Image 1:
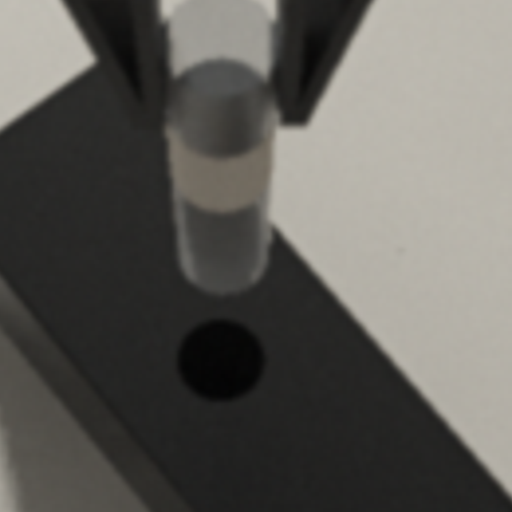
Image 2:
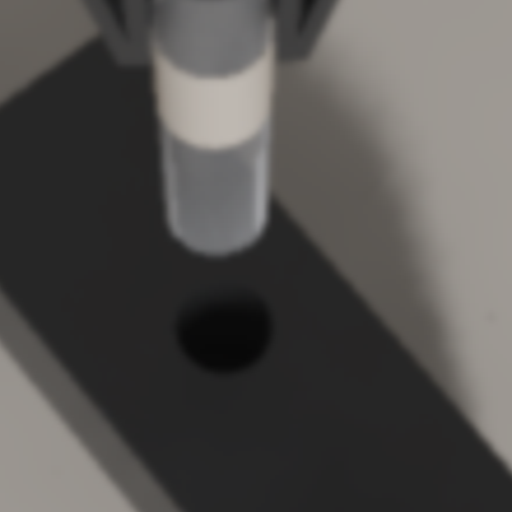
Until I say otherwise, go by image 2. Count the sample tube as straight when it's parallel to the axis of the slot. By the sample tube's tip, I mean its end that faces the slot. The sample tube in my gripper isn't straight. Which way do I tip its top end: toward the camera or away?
Toward the camera.
